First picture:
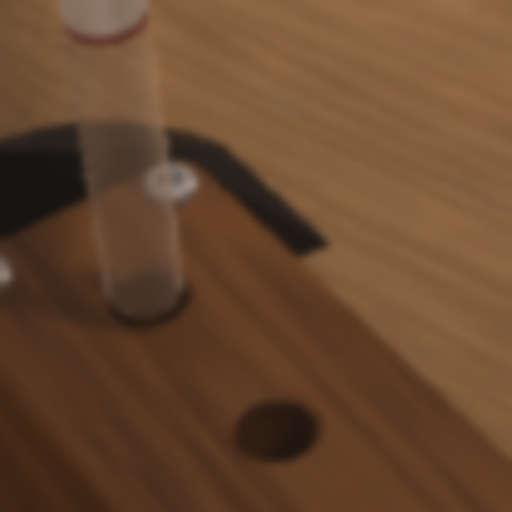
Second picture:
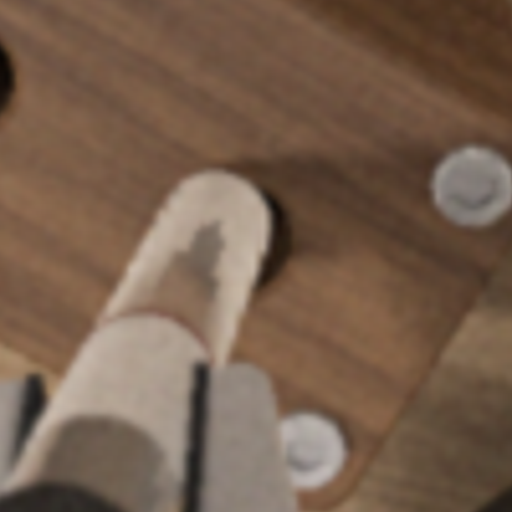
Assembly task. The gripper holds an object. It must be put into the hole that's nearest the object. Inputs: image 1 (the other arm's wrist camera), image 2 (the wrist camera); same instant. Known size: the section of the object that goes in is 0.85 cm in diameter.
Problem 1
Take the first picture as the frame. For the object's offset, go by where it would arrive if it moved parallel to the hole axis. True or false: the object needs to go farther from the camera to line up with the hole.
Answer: True
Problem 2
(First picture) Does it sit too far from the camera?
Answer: No.
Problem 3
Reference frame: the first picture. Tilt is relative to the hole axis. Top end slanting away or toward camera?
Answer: toward
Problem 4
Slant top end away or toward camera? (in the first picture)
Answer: away
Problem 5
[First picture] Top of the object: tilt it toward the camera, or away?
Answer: Away
